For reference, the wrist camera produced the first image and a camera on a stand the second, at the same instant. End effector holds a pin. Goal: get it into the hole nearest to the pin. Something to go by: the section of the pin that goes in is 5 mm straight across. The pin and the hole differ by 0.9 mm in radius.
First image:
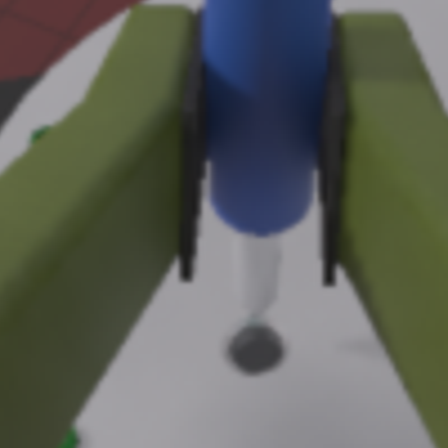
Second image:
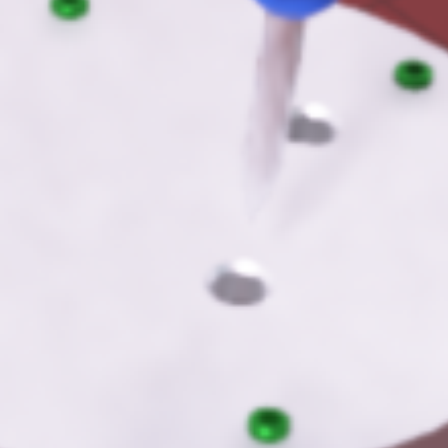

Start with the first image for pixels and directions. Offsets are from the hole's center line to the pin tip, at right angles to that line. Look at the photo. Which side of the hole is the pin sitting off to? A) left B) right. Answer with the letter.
B
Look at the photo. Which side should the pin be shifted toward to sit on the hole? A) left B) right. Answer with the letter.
A
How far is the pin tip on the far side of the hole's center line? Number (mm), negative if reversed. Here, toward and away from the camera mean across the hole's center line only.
-0.6
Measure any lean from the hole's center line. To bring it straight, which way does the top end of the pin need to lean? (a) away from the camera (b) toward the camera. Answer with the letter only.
a
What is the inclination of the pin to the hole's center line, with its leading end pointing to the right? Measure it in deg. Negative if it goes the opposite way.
-6
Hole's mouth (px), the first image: (255, 345)
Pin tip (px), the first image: (256, 317)
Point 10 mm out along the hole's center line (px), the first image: (247, 309)
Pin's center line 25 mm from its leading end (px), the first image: (260, 218)
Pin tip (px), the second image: (250, 221)
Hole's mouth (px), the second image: (239, 283)
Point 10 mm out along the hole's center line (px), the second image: (245, 215)
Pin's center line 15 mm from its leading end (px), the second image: (270, 111)
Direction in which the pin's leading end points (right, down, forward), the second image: [-0.18, 0.87, 0.45]
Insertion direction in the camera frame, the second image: [-0.12, 0.83, 0.55]
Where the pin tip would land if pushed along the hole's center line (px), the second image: (245, 280)
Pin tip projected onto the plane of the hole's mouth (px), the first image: (263, 347)
